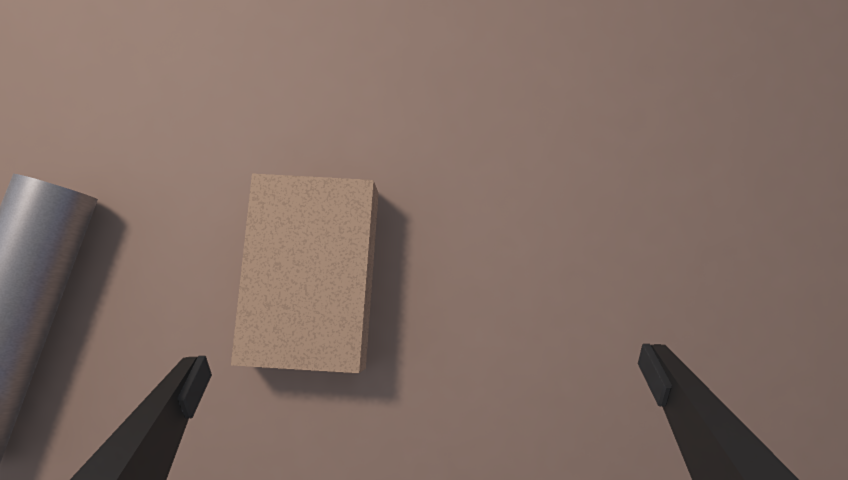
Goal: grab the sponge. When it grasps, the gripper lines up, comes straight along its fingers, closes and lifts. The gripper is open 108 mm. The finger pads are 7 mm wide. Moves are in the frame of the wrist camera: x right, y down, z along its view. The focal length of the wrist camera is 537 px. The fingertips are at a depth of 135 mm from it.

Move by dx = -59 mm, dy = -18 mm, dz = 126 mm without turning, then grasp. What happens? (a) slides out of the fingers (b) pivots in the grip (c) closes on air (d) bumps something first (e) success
e

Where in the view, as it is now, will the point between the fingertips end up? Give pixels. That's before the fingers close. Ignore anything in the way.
(302, 264)

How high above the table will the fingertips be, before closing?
21 mm

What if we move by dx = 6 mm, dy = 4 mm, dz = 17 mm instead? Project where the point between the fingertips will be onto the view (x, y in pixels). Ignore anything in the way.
(443, 359)

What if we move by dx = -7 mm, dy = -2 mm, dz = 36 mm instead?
(401, 326)
